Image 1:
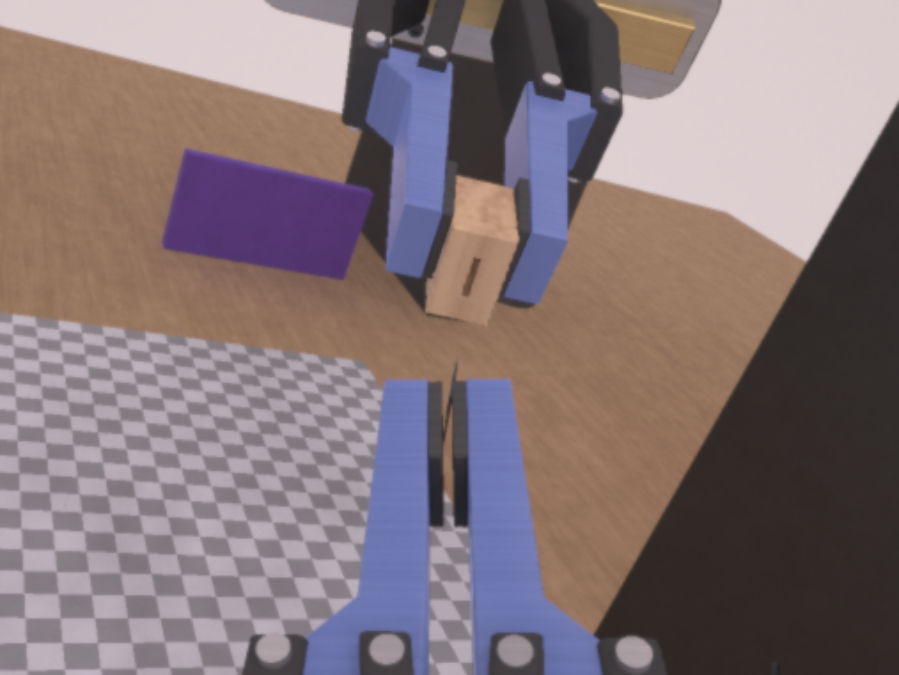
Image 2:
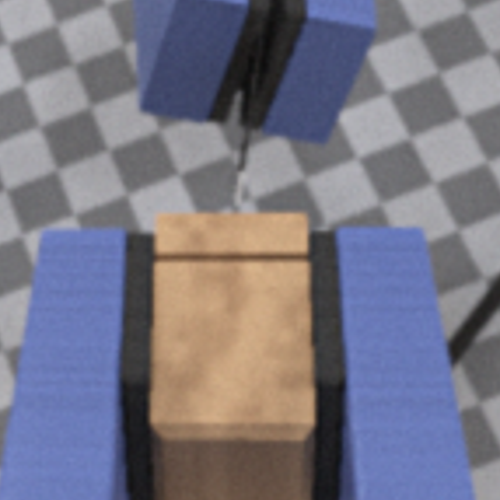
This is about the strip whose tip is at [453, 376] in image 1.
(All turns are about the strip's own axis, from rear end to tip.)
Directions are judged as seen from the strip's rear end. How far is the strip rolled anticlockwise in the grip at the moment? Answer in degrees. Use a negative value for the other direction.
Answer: -10.9
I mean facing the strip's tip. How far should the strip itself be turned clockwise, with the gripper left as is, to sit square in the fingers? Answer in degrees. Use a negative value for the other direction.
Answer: 10.9
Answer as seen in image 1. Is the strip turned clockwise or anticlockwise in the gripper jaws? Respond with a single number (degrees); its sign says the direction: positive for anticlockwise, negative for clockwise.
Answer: -10.9
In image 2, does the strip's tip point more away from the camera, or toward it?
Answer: toward
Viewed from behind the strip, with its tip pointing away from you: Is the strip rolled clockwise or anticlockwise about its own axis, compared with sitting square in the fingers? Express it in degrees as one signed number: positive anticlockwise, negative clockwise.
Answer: -10.9
